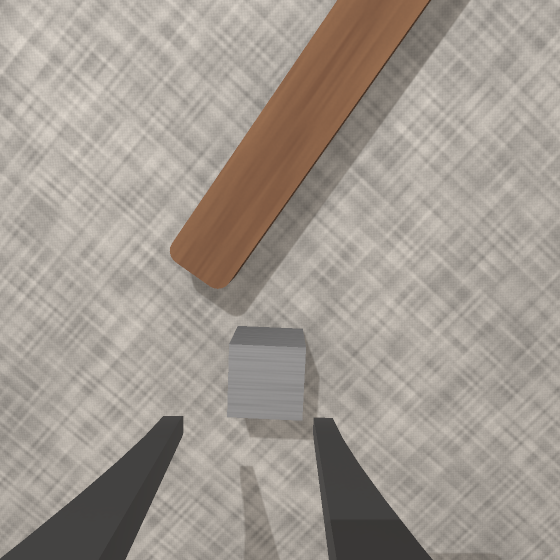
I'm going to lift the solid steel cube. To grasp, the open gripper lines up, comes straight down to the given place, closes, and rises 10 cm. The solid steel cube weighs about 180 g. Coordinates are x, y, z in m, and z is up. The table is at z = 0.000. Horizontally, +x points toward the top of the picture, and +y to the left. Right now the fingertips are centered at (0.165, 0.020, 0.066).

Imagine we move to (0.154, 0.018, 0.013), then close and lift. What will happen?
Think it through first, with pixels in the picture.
Open fingertips: (219, 387) and (308, 388)
Their height above the table: 0.013 m
Way in: clear.
The fingers overlap it by 0.015 m from their tips.
Width at the pads: 0.028 m
Once gripped, the pads press on it head-on.
Weight: about 180 g
Center of mass: (267, 369), 0.008 m horizontally from the middle of where it's gripped
The pads can hold that.
Answer: It's held firmly, and lifts cleanly.
